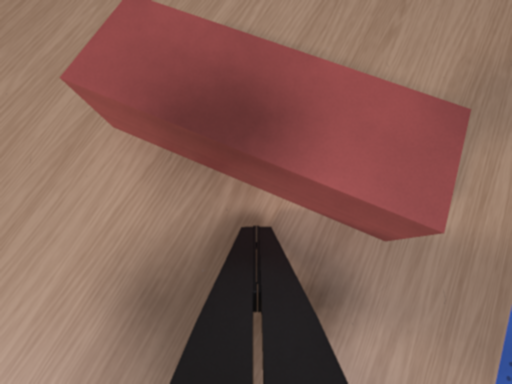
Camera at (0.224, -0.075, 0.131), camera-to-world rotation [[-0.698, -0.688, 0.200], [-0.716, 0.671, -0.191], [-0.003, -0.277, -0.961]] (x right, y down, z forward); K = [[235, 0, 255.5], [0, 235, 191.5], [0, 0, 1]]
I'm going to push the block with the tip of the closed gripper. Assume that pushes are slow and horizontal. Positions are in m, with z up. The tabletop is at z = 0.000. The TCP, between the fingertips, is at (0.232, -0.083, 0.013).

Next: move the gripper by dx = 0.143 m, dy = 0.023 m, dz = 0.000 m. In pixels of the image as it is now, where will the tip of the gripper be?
(62, 88)

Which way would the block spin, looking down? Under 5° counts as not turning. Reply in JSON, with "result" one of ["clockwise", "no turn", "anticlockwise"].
{"result": "no turn"}

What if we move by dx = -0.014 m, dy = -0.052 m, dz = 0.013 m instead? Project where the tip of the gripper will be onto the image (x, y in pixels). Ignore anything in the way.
(355, 175)

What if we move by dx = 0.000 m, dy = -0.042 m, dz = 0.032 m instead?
(332, 151)

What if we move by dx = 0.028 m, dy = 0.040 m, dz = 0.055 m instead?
(73, 243)
